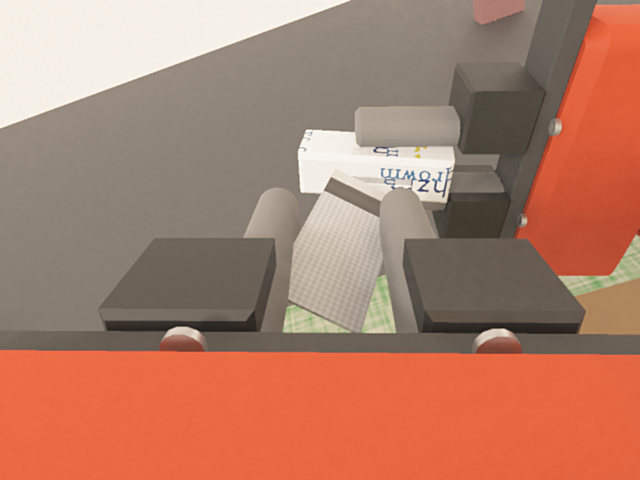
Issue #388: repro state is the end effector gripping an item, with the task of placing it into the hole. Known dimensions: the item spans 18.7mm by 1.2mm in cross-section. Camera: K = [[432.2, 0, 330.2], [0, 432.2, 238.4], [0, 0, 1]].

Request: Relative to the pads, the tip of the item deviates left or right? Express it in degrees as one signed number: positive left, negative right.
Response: -15.7

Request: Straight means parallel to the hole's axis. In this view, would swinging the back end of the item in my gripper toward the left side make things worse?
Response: Yes

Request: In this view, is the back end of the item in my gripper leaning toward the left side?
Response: Yes

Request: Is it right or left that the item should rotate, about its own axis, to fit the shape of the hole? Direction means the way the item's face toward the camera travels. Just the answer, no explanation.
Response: left

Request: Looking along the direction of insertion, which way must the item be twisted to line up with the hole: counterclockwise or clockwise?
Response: counterclockwise

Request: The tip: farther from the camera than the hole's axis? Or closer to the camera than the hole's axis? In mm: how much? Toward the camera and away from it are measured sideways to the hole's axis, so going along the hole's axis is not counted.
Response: closer, 12.3 mm

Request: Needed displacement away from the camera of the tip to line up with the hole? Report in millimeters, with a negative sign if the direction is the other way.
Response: 12.3

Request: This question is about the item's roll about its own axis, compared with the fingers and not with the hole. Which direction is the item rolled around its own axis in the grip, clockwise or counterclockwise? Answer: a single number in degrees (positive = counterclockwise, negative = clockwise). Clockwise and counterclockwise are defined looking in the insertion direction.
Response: -20.9
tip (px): (367, 186)
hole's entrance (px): (379, 181)
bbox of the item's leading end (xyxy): [333, 168, 400, 203]
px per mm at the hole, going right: 3.2
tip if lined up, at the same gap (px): (375, 224)
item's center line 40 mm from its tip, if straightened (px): (351, 305)
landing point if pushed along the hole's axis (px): (372, 145)
